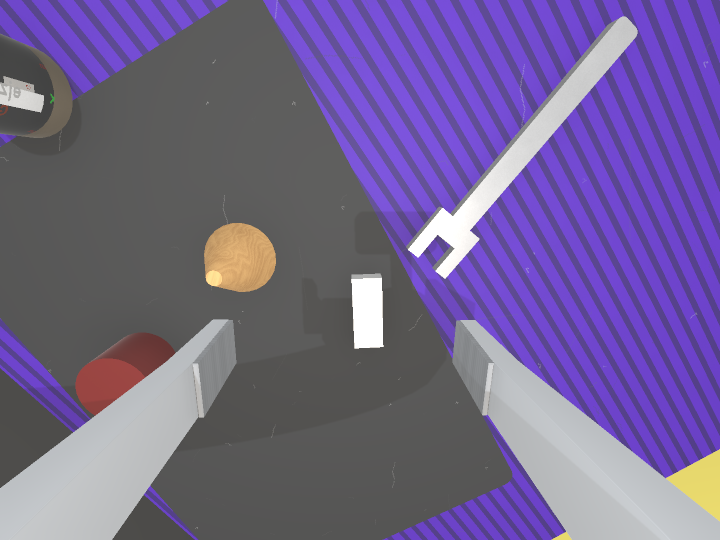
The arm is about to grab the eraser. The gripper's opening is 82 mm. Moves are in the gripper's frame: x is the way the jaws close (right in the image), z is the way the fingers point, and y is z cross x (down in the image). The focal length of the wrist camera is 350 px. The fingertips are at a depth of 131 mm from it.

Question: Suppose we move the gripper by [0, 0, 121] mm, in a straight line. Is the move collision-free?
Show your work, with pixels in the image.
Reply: Path of the gripper's tip: [345, 341] to [346, 263]
Height above the table: 136 mm to 15 mm
Nothing is in the way.
Answer: Yes.

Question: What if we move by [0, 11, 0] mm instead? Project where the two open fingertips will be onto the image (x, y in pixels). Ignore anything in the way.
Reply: [237, 368] and [451, 368]

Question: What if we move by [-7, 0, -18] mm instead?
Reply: [196, 366] and [448, 365]

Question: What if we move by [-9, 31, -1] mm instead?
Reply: [215, 415] and [424, 414]

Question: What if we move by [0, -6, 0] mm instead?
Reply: [233, 325] and [455, 325]
